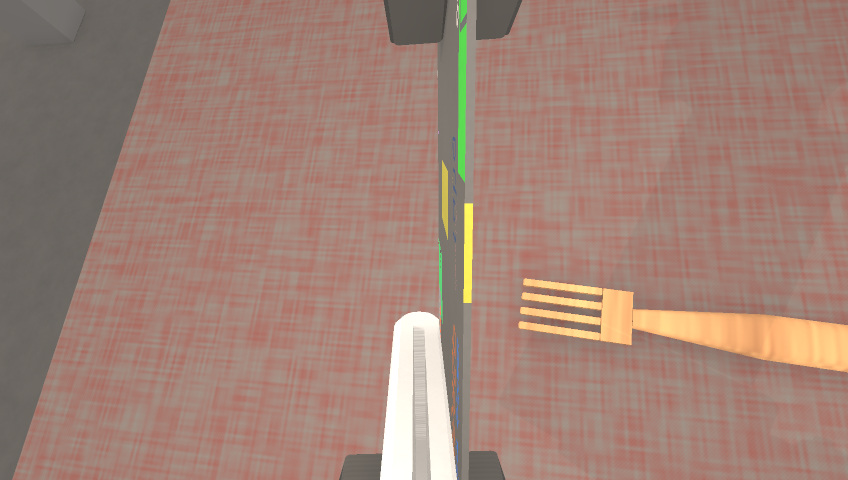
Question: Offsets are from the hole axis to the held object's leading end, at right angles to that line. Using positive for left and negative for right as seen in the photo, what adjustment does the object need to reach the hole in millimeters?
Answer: +6 mm
